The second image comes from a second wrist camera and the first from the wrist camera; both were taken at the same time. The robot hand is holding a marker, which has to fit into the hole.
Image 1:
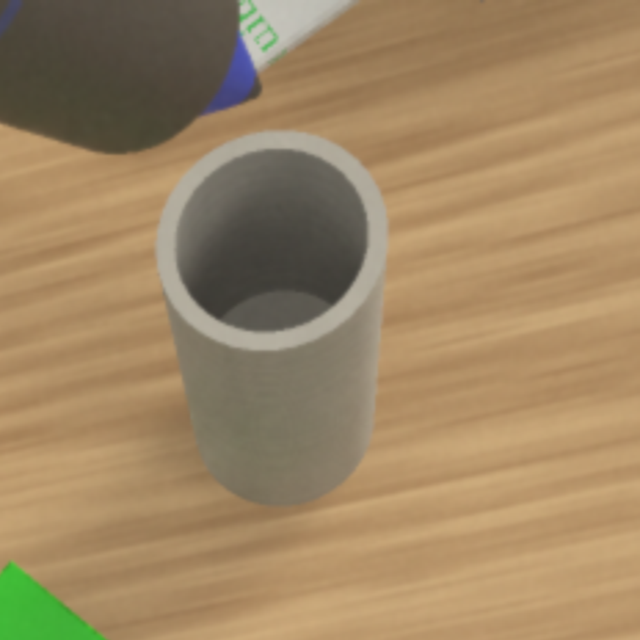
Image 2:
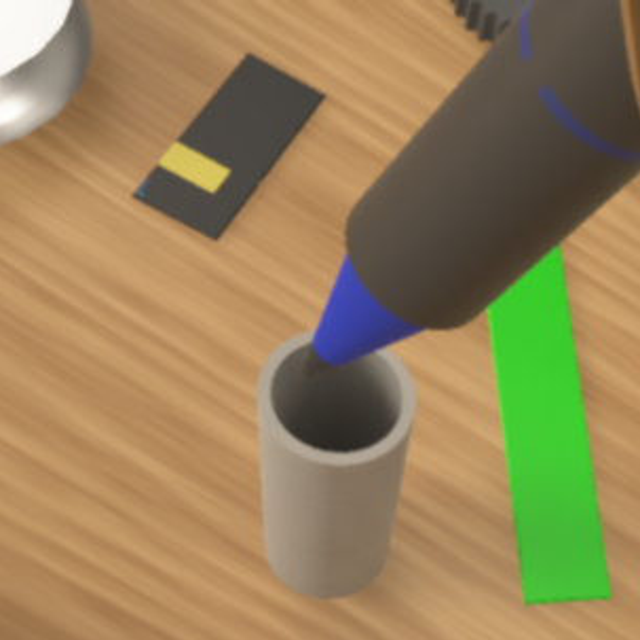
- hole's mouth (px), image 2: (337, 395)
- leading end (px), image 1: (252, 89)
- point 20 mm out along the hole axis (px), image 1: (264, 150)
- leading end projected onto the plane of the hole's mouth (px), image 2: (307, 430)
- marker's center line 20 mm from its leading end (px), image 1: (172, 53)

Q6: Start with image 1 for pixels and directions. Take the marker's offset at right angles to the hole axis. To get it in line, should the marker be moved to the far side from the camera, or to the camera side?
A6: To the camera side, 6.7 mm.

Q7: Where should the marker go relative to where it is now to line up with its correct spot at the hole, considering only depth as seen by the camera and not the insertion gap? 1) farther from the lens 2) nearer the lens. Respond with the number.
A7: 2
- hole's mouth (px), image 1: (270, 240)
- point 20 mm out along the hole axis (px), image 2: (342, 323)

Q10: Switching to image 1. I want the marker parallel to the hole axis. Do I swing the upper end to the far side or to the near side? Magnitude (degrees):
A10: far side, 14 degrees
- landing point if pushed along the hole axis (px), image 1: (258, 171)
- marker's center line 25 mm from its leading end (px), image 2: (399, 279)
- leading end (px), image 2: (308, 371)

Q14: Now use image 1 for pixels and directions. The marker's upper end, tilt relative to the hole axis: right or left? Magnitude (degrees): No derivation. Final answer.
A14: left, 16 degrees

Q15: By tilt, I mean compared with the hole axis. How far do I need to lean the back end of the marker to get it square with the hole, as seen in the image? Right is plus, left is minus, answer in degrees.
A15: 16°

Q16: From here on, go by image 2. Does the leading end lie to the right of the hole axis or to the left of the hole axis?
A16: left

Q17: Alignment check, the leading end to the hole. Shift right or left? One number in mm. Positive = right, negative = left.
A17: 3.8
